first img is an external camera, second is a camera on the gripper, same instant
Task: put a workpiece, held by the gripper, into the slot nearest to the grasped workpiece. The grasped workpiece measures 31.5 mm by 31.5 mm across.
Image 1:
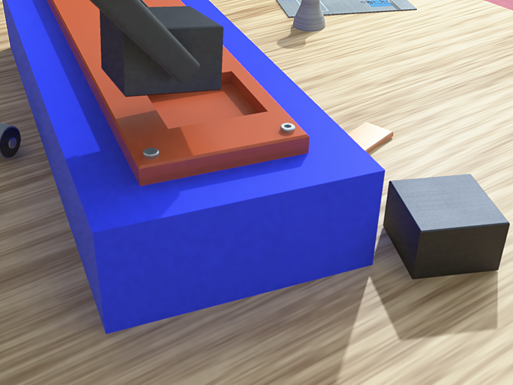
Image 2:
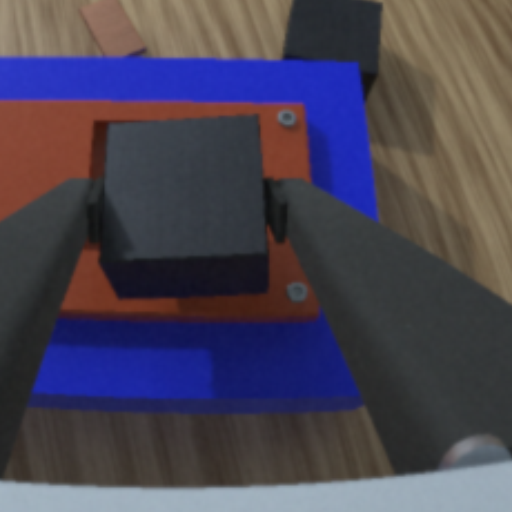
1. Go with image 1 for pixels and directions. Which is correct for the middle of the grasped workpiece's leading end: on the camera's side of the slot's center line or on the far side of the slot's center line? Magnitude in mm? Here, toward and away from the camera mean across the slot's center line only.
camera's side, 12 mm
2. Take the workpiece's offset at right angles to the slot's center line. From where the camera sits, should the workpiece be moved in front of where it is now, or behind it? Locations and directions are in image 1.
behind
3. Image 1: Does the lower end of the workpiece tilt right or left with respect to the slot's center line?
left
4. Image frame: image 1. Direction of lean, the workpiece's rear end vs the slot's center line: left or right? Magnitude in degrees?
right, 3.2°
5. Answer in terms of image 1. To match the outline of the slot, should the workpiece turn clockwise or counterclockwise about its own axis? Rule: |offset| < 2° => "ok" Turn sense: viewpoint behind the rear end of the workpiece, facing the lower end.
ok
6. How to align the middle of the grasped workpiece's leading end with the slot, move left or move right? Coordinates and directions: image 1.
right
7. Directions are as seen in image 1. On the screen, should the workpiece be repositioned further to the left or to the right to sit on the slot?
It should be repositioned further to the right.
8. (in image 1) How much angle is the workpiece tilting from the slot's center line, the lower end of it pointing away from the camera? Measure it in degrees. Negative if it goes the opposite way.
-8.3
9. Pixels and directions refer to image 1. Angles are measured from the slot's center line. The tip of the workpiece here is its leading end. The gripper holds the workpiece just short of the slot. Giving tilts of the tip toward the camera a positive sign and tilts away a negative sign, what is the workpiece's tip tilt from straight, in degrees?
+8.3°
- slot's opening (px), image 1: [202, 97]
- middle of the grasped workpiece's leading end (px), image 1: [159, 79]
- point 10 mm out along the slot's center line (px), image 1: [201, 71]
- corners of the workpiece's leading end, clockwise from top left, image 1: [102, 69], [188, 65], [219, 90], [125, 97]
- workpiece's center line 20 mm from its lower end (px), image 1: [159, 19]
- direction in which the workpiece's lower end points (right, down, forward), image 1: [-0.06, 0.91, 0.42]
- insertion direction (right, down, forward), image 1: [-0.02, 0.83, 0.55]
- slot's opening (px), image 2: [160, 183]
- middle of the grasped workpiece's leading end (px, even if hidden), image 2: [192, 230]
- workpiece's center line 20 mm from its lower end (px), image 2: [182, 185]
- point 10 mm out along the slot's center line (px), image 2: [159, 166]
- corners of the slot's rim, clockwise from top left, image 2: [93, 119], [231, 121], [233, 253], [83, 250]
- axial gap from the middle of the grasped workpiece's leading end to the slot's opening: 13 mm
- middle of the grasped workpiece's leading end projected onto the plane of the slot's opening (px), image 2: [191, 250]
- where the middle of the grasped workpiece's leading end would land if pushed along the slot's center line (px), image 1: [161, 115]
